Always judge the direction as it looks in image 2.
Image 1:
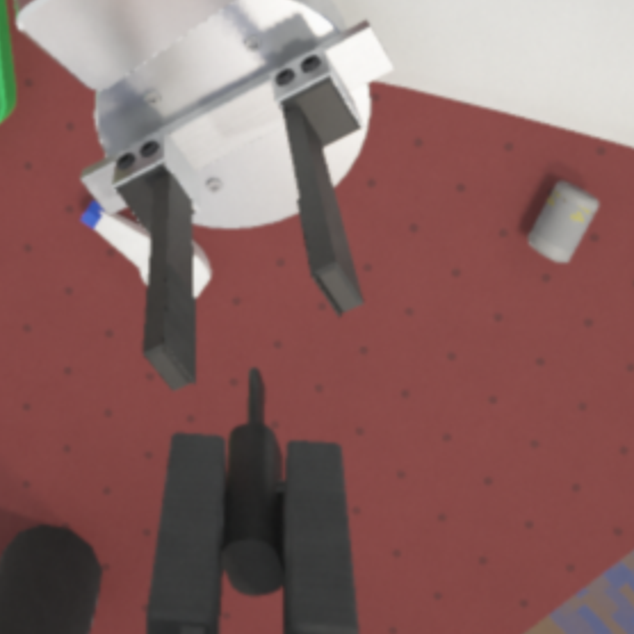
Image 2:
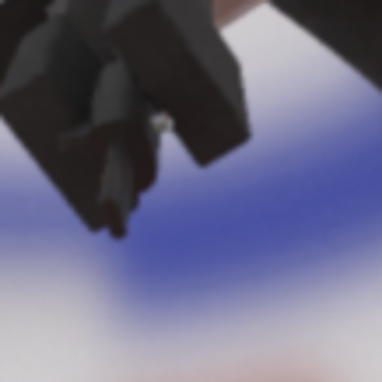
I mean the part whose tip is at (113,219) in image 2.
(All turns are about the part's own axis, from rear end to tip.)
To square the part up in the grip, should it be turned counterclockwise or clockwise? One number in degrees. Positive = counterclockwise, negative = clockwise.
18
